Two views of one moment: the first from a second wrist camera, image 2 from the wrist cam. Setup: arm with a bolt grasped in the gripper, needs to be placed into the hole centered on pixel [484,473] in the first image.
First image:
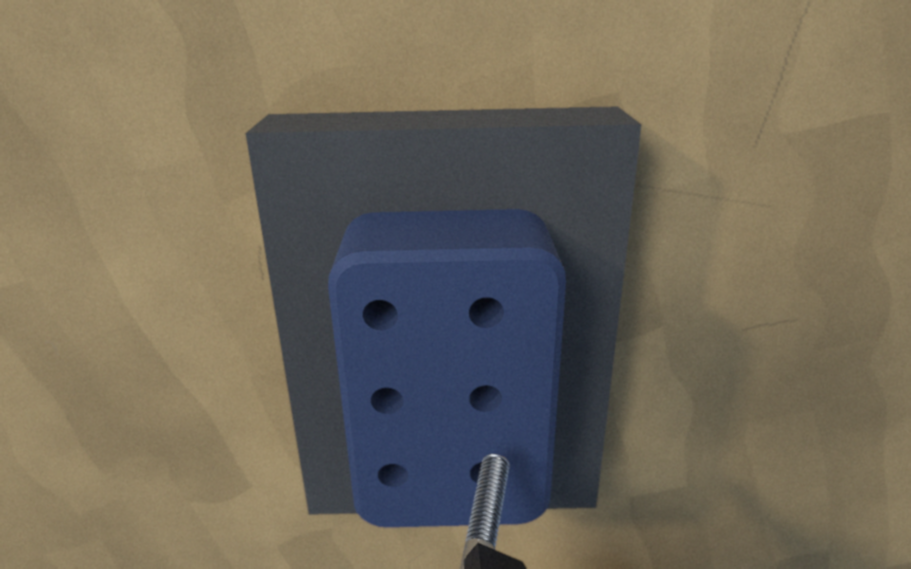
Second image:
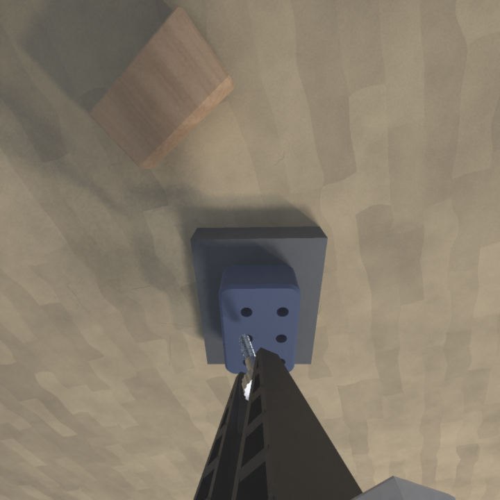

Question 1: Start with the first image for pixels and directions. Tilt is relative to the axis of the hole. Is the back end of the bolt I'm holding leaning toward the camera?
No.
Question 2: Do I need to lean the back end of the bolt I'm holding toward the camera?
Yes.
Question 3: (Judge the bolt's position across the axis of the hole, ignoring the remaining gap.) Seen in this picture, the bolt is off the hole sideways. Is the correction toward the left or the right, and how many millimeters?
Toward the left, 2.7 mm
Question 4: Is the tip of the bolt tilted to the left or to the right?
The tip is tilted to the right.
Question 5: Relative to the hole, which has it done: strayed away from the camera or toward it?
toward
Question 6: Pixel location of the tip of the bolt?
[496, 462]
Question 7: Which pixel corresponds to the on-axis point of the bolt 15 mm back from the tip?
[483, 525]
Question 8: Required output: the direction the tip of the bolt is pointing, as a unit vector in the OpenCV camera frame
[0.21, -0.62, 0.76]
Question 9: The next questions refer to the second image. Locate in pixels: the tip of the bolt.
[243, 338]
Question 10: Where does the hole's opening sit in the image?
[246, 312]
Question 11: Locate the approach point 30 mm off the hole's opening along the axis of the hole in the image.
[244, 353]
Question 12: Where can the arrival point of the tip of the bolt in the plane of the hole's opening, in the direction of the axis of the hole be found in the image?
[244, 327]
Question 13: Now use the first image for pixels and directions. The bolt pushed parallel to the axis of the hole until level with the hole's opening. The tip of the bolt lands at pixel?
[492, 433]
